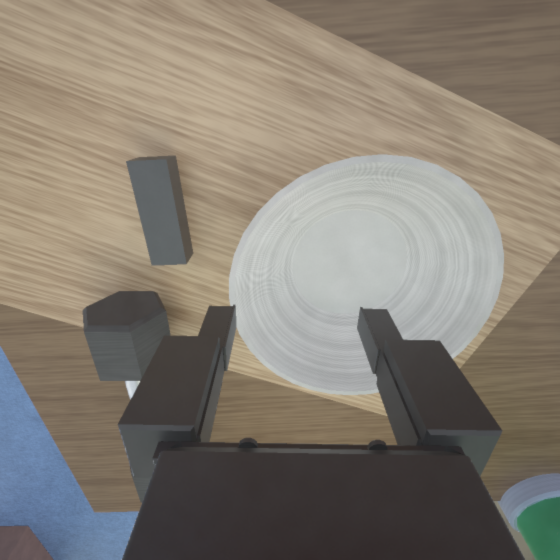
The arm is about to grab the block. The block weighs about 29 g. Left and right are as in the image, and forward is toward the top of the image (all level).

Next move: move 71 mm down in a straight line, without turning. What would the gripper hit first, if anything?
The bowl
